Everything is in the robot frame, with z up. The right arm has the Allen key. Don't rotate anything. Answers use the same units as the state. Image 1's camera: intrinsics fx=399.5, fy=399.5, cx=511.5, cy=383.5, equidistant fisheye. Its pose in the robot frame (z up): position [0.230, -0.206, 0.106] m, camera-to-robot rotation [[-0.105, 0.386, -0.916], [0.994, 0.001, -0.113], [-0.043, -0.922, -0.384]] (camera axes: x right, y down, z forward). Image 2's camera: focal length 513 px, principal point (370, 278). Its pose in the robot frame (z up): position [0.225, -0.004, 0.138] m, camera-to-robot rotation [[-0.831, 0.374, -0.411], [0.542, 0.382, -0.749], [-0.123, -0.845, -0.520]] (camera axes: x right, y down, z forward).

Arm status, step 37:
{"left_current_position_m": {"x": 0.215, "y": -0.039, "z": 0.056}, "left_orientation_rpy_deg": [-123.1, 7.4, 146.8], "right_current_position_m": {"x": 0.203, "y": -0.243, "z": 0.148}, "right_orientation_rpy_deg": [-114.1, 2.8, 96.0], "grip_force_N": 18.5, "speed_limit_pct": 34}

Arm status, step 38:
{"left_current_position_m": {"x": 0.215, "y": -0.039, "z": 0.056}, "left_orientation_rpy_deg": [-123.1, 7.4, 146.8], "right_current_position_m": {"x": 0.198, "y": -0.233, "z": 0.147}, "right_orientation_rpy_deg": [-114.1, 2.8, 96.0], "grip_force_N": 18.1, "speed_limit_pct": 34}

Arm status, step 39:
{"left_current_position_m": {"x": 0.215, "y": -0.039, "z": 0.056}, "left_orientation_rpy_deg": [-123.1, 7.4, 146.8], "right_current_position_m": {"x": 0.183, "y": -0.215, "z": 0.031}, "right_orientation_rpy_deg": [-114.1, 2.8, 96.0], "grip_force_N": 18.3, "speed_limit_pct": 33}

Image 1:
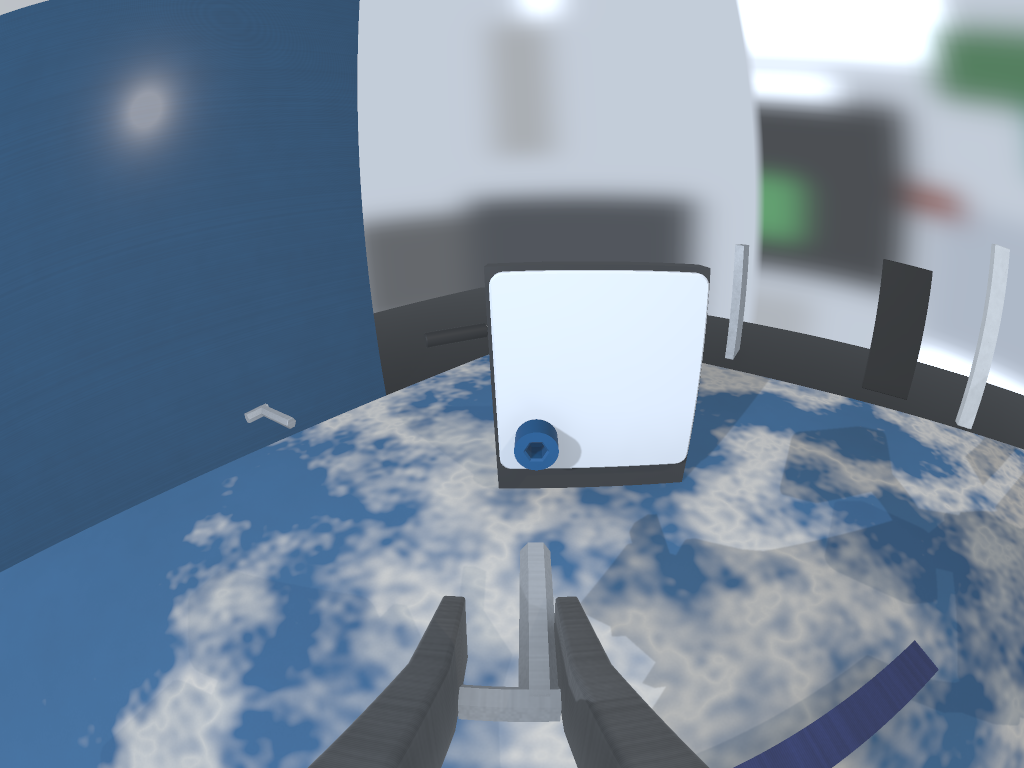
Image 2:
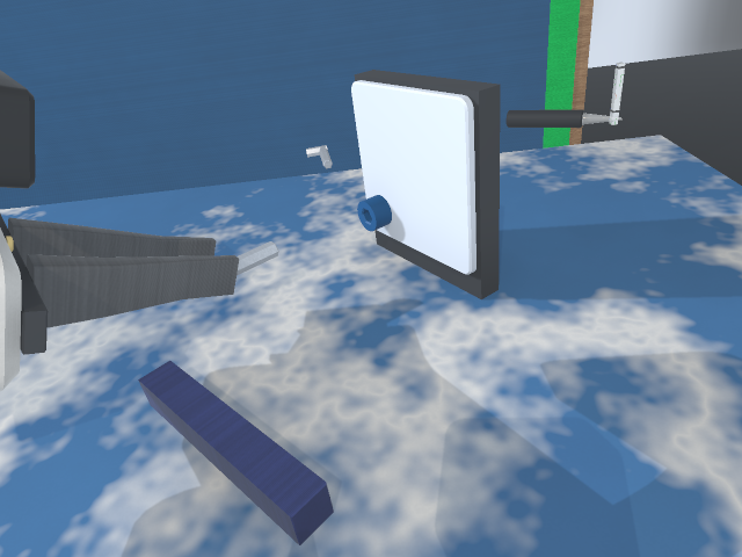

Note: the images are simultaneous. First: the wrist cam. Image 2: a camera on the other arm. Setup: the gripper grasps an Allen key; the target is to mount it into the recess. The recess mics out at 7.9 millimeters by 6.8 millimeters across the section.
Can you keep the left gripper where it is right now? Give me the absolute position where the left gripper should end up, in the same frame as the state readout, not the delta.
{"x": 0.215, "y": -0.039, "z": 0.056}
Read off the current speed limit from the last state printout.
33%
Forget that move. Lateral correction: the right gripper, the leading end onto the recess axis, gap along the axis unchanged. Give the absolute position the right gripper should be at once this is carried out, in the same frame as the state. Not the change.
{"x": 0.183, "y": -0.215, "z": 0.028}
